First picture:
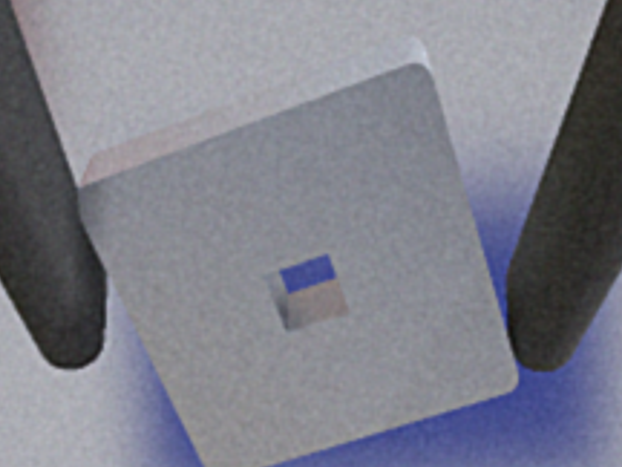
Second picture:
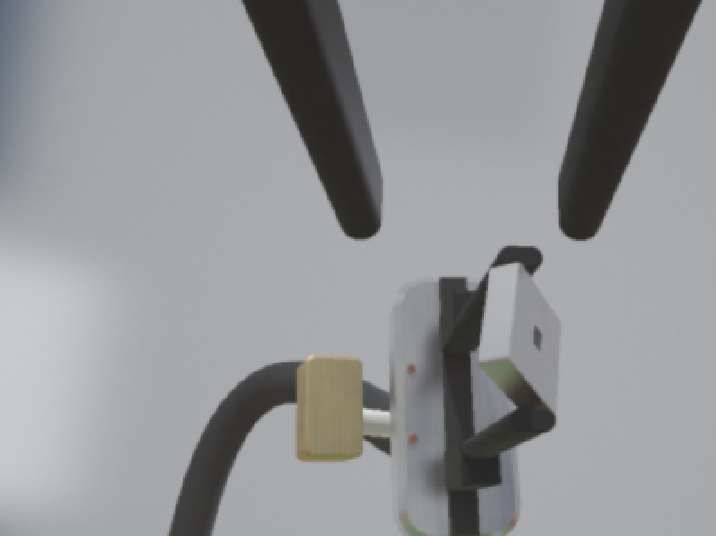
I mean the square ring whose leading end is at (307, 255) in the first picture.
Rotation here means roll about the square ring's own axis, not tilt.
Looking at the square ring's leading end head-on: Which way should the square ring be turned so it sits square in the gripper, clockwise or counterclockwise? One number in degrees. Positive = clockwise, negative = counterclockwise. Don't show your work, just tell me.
-20

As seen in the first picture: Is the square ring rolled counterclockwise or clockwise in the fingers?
counterclockwise

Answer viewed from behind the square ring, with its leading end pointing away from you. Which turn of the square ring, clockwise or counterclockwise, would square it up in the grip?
clockwise
